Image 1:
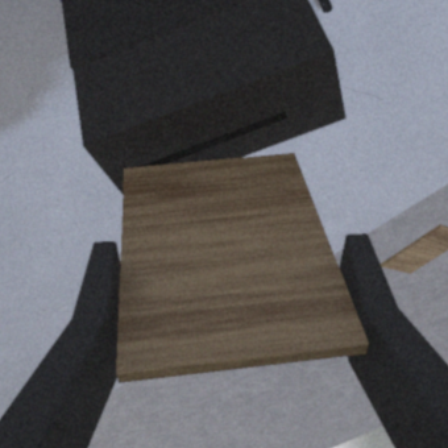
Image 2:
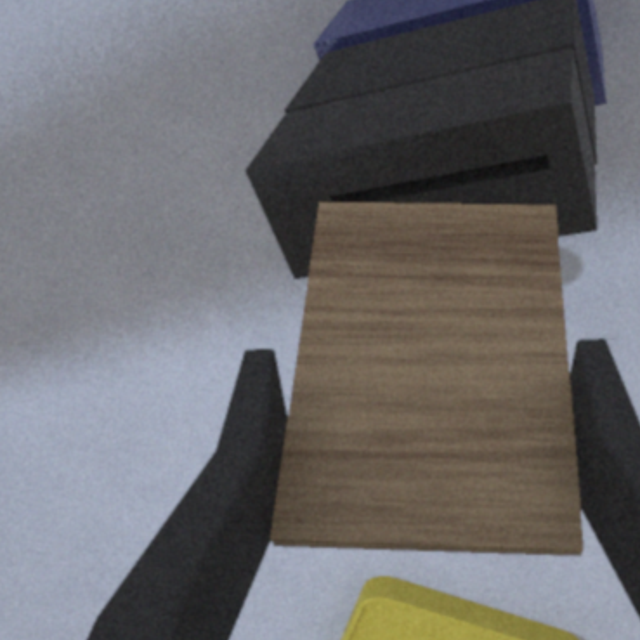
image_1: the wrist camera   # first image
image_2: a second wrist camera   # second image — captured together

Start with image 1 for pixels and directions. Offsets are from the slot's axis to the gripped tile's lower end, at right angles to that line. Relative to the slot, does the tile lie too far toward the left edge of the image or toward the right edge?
It lies too far toward the left edge.
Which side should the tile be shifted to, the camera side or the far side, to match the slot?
The far side, 1 mm.
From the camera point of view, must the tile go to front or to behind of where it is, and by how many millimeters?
To behind, 1 mm
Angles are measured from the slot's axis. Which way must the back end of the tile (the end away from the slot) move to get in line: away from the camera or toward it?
Away from the camera
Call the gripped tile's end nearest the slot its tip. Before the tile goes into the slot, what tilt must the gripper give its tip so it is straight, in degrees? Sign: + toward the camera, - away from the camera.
+20°
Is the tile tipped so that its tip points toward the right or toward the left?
Its tip points toward the right.
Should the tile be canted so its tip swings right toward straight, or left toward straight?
Left
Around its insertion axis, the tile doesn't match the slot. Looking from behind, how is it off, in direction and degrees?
Clockwise by 17°
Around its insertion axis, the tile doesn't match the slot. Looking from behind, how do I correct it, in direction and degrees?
Counter-clockwise by 17°
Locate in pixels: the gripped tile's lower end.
x=210, y=164
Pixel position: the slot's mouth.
x=208, y=144
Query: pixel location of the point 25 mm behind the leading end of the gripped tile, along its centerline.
x=220, y=224
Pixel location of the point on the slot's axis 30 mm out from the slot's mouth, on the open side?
x=235, y=236
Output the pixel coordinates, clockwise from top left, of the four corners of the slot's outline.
x=129, y=169, x=285, y=111, x=287, y=118, x=134, y=175
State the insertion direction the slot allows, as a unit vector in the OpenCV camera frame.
[-0.23, -0.79, 0.57]
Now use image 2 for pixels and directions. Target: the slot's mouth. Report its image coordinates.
x=436, y=183
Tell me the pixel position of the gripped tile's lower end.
x=436, y=208
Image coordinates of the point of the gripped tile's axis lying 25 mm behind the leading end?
x=433, y=318
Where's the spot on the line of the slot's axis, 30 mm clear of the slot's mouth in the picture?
x=410, y=269
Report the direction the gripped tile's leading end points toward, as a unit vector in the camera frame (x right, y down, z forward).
[0.04, -0.81, 0.59]
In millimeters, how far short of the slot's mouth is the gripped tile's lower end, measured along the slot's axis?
8 mm
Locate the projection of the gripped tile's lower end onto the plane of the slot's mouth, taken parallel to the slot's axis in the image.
x=442, y=188
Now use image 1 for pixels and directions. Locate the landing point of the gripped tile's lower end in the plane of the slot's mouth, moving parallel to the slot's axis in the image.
x=203, y=142
